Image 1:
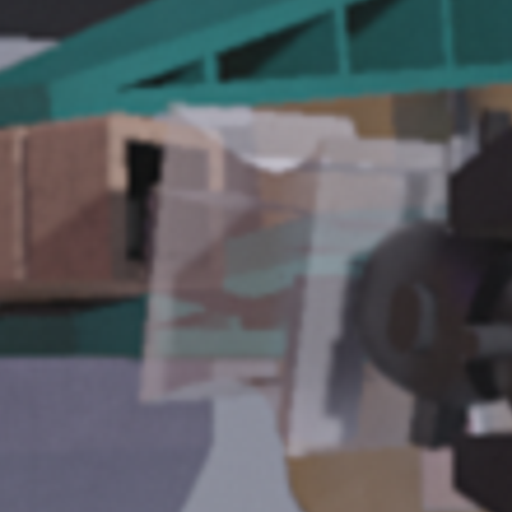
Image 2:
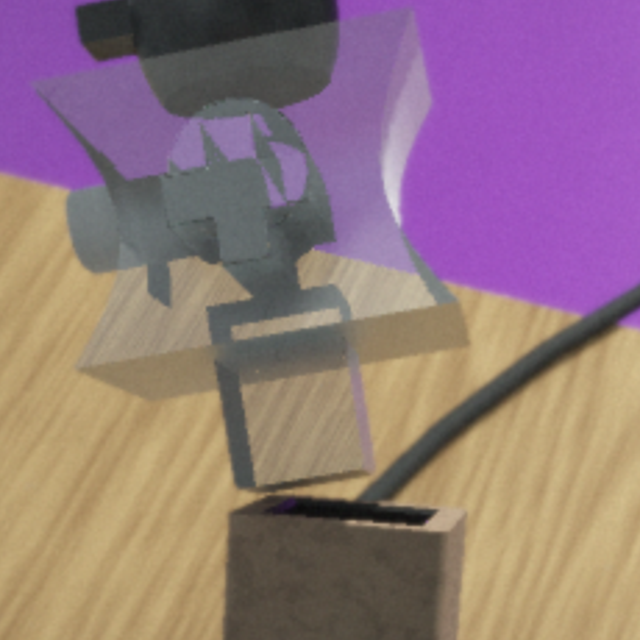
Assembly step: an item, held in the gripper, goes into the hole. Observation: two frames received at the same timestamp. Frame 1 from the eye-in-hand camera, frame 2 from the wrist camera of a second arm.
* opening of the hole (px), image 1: [168, 203]
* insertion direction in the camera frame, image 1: [-0.83, 0.01, 0.56]
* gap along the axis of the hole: 1.5 mm
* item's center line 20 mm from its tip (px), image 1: [368, 289]
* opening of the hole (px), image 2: [354, 511]
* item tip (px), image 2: [308, 482]
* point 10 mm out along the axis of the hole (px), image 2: [365, 337]
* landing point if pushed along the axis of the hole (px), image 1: [169, 240]

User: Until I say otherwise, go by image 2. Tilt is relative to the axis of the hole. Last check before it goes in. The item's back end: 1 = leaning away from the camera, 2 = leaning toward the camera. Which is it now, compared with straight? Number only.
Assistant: 1
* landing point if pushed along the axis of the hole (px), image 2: [307, 507]
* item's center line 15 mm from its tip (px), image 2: [268, 228]

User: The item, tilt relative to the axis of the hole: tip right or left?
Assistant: right

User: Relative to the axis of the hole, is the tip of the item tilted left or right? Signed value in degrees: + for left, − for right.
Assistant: -13
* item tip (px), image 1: [183, 239]
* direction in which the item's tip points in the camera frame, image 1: [-0.73, -0.23, 0.64]

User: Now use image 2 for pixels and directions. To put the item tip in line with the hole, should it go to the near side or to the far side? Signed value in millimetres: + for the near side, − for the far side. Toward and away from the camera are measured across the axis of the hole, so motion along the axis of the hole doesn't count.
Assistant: 0.5

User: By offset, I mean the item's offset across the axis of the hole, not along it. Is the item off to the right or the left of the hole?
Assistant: It's off to the left.

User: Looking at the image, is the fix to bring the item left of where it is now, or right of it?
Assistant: The fix is to bring it right.
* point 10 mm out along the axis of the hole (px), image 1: [270, 193]

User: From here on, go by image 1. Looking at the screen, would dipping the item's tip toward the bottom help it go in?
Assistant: Yes

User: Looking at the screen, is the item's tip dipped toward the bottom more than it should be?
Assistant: No
